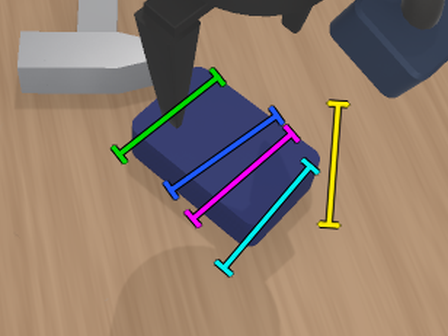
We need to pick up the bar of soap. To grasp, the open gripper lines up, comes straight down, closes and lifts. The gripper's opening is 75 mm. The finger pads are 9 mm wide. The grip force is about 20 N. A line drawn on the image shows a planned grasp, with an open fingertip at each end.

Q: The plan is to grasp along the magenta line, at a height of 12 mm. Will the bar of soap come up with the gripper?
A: Yes
